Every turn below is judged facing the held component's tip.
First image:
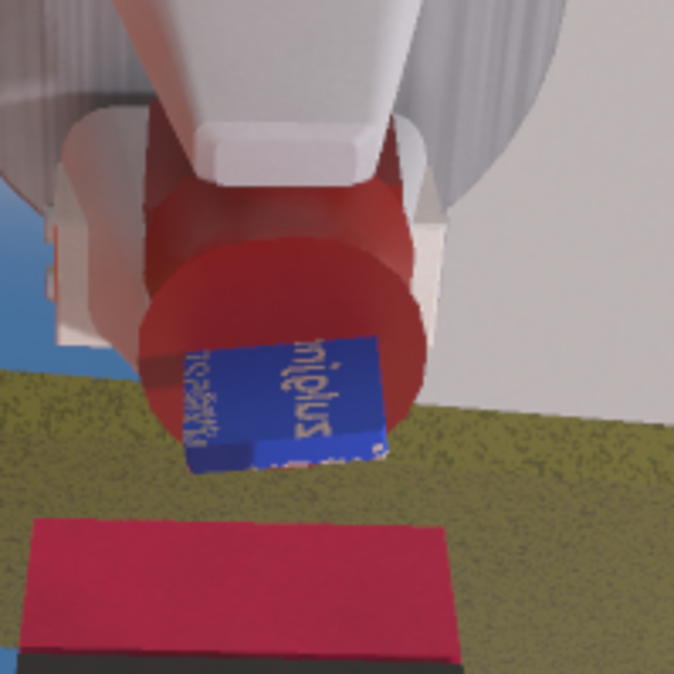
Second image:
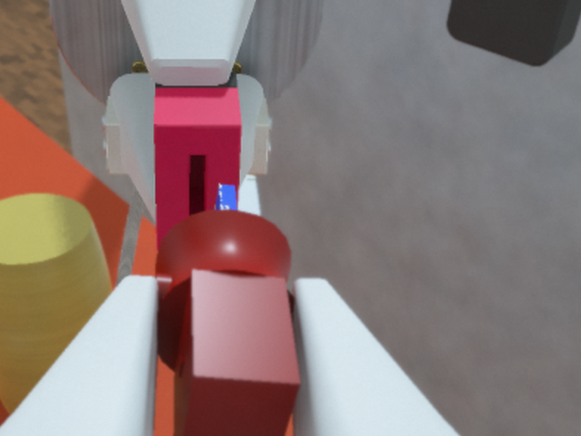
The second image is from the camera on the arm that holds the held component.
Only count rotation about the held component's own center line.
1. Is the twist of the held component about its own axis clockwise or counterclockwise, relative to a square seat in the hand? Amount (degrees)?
counterclockwise, 7.2°
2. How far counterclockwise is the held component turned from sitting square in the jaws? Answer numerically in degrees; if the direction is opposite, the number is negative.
7.2
